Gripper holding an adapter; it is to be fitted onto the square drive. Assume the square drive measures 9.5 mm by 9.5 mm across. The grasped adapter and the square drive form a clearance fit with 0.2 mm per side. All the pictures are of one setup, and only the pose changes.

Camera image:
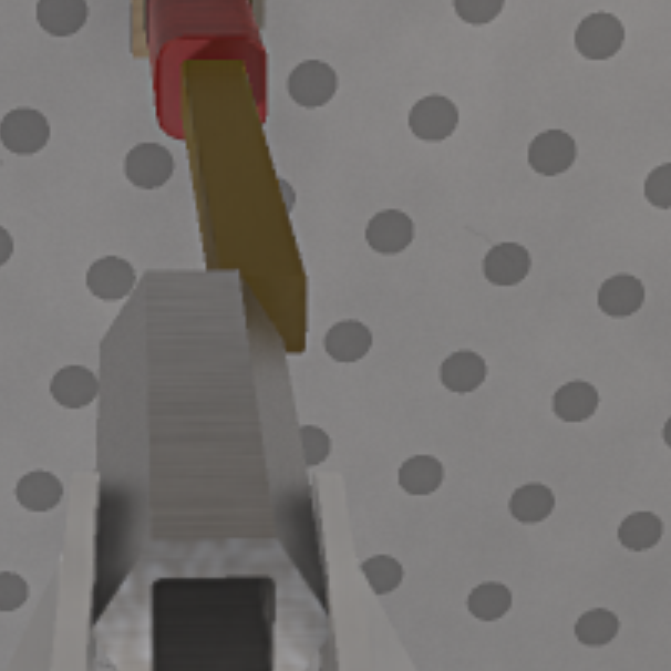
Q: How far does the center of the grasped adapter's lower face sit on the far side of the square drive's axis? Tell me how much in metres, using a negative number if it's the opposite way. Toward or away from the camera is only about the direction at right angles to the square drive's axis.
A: 0.0004
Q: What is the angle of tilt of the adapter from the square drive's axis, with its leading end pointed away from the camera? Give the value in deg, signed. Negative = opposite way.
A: -1
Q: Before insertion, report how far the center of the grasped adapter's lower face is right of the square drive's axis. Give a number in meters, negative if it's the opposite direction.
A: -0.0081
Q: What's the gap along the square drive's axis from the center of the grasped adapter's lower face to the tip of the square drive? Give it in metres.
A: 0.0019 m

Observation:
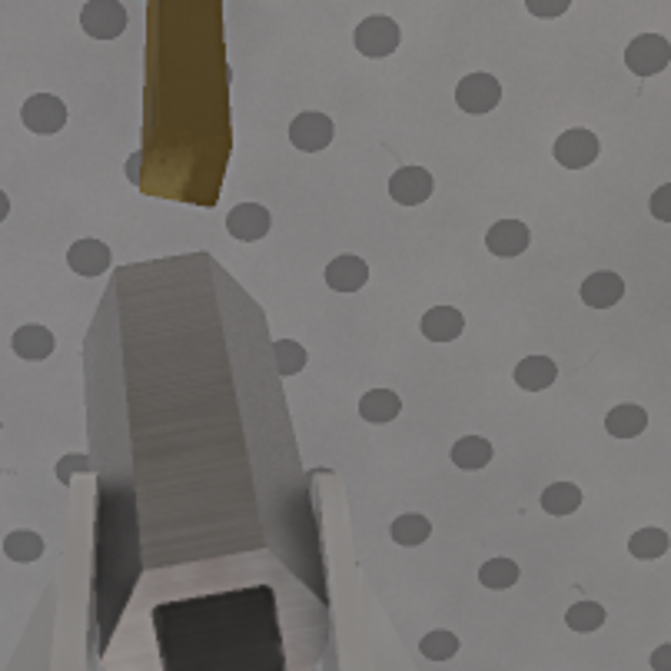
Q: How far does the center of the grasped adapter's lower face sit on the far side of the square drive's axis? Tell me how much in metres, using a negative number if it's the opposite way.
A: 0.0070
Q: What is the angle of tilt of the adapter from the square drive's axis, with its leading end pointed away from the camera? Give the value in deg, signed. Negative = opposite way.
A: -1
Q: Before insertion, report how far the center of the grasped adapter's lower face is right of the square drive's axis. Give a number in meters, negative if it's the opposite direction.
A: -0.0016
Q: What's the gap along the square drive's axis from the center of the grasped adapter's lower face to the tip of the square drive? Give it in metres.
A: 0.0225 m

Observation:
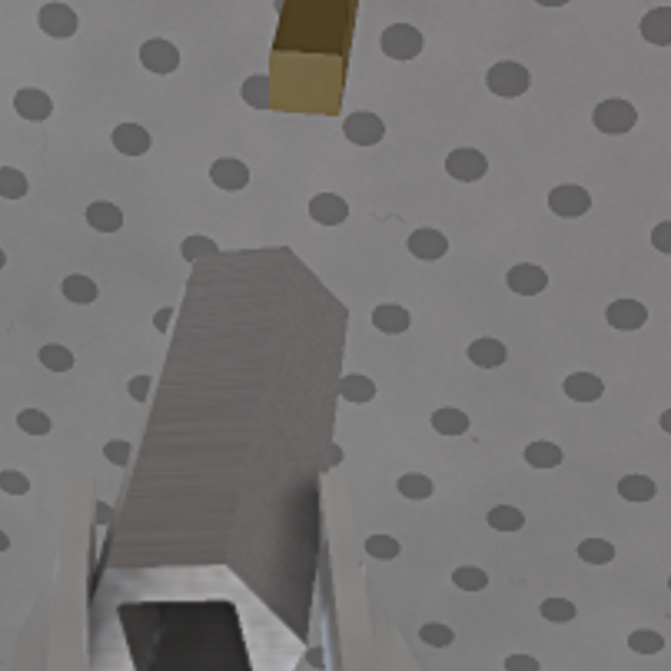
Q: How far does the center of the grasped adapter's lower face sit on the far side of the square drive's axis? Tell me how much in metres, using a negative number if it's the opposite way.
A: 0.0000
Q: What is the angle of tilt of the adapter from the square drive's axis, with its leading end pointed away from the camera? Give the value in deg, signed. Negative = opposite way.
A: 4
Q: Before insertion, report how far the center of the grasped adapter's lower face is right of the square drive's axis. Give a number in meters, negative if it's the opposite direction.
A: 0.0001
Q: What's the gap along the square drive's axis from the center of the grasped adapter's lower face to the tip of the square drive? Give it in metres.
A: 0.0468 m
